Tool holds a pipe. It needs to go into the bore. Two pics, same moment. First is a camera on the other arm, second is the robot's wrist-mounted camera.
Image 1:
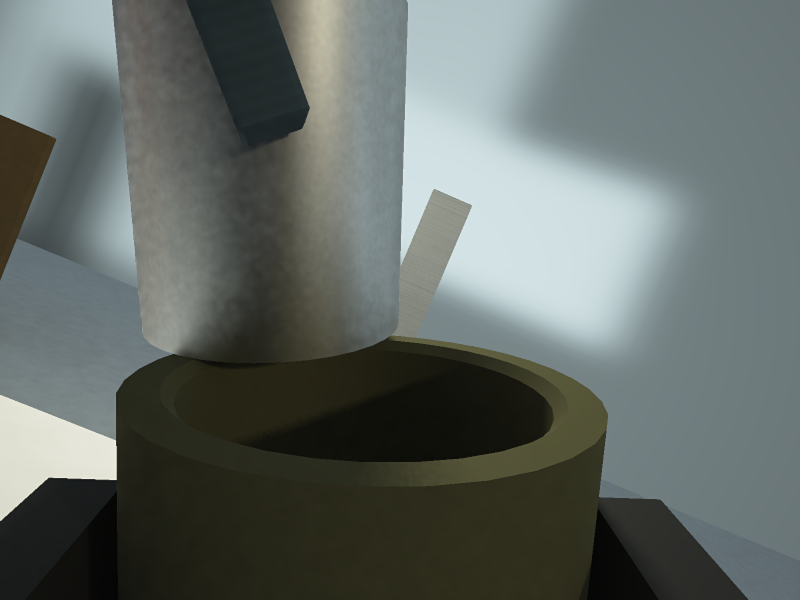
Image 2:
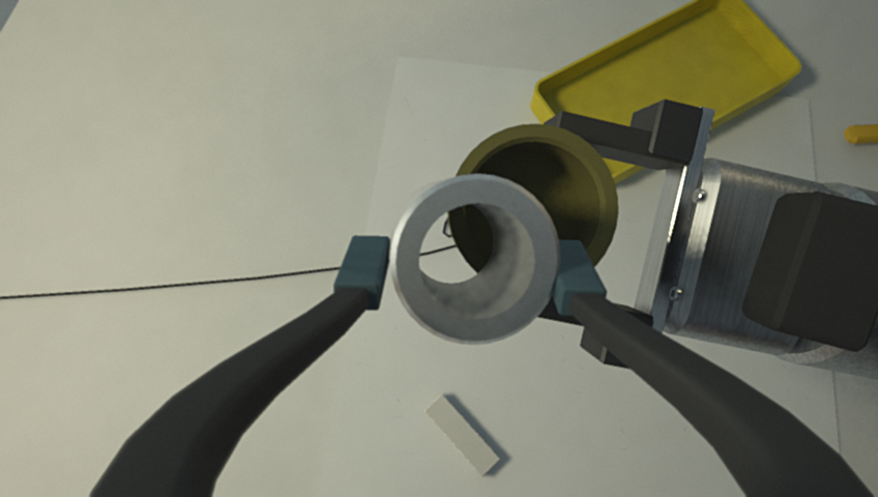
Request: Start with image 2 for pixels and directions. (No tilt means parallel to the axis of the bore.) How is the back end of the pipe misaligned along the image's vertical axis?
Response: Tilted down

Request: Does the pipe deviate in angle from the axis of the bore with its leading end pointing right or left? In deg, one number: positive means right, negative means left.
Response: -5.9

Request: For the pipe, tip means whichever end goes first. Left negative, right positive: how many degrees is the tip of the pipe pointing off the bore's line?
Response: -5.9°

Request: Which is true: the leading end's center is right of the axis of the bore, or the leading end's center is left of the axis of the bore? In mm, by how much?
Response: 25.0 mm left

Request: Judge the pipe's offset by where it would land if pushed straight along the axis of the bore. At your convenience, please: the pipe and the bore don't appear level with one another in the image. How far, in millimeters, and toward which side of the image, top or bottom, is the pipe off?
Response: Toward the bottom, 9.8 mm

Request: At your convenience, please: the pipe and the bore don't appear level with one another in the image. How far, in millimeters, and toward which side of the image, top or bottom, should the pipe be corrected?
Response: Toward the top, 9.8 mm

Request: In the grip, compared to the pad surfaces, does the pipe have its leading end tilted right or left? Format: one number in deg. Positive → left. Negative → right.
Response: 6.0
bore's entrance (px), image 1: (368,379)
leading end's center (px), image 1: (276,319)
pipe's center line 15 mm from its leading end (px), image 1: (274,222)
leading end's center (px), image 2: (452,241)
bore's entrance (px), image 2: (533,209)
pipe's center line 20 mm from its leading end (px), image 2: (461,248)
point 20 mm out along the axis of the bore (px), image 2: (546,208)
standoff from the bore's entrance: 2.4 mm
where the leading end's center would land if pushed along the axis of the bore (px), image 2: (451,241)
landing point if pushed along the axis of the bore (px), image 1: (276,334)
